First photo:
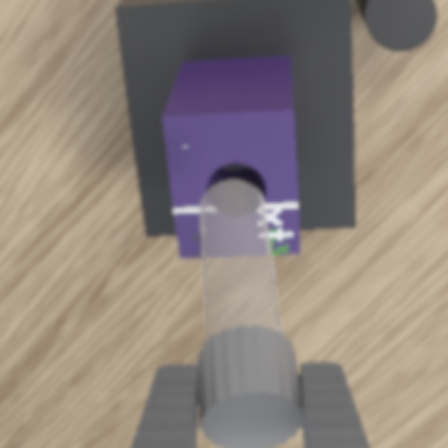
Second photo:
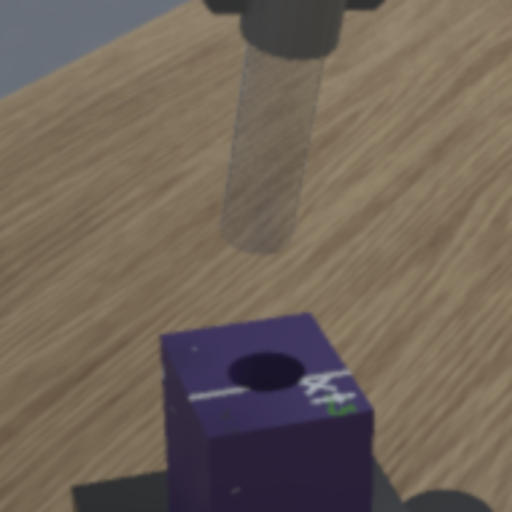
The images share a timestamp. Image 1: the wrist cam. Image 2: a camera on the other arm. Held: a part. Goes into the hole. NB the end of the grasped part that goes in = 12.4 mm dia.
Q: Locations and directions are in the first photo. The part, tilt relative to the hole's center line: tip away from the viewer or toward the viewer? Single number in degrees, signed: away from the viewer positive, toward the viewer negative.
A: -12
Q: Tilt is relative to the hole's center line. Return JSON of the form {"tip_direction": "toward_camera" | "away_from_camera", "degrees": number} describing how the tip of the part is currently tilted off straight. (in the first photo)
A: {"tip_direction": "toward_camera", "degrees": 12}
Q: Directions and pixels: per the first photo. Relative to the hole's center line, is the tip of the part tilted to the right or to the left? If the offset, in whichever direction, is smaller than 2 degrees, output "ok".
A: left
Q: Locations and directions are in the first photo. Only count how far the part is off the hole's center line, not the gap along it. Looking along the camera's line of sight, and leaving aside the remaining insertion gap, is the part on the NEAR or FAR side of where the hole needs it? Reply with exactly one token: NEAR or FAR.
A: NEAR
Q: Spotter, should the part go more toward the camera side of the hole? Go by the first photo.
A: No
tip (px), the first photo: (231, 203)
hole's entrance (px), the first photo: (236, 190)
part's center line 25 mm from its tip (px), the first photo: (240, 296)
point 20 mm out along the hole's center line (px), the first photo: (231, 234)
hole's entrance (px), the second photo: (266, 371)
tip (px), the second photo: (255, 234)
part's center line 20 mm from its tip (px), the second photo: (272, 135)
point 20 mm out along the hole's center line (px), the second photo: (264, 267)
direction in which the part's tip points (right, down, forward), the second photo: [-0.18, 0.77, 0.62]
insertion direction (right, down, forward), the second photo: [-0.02, 0.88, 0.48]
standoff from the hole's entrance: 22.2 mm
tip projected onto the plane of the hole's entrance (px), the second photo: (258, 348)
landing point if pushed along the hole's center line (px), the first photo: (237, 156)
